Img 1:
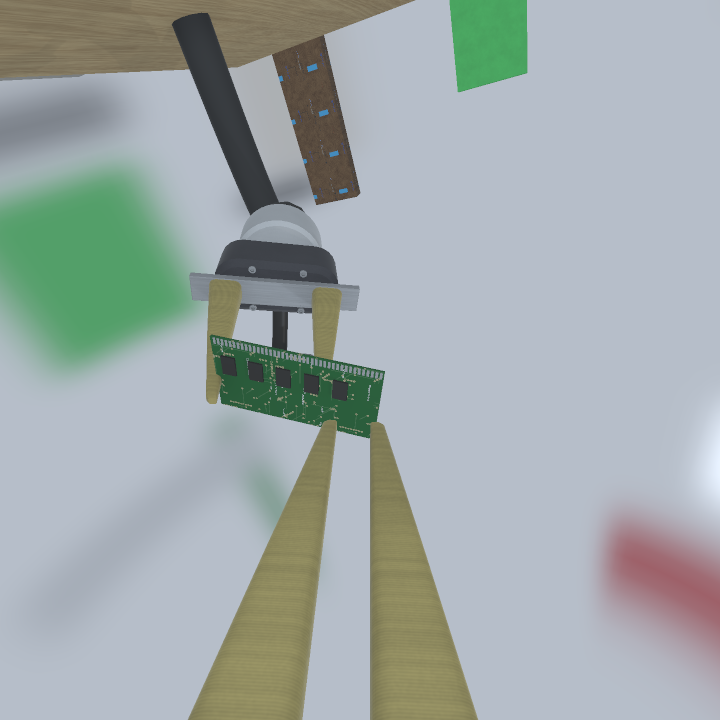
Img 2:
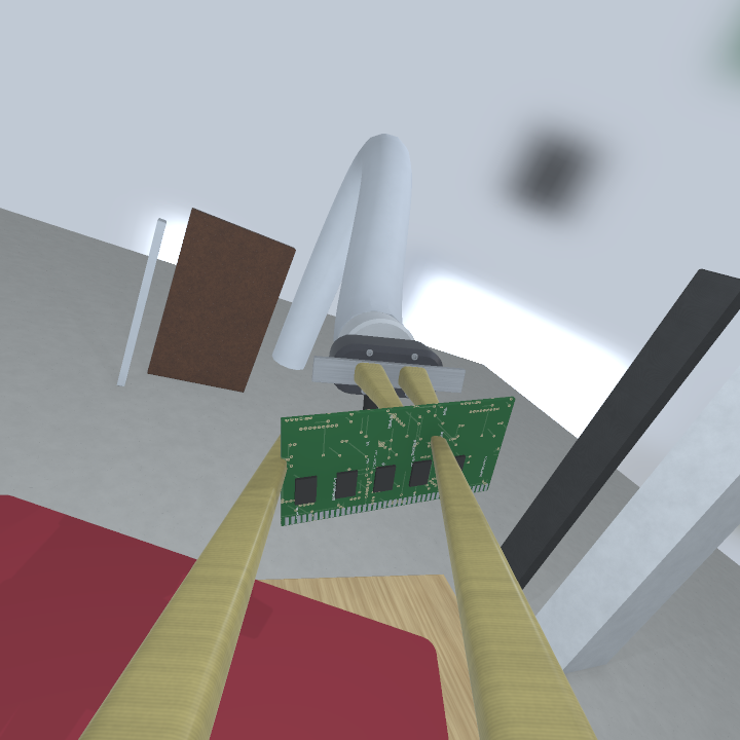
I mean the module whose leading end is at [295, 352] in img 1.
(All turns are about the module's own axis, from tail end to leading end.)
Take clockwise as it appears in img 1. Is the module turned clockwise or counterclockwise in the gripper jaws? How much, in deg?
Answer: clockwise, 19.4 deg
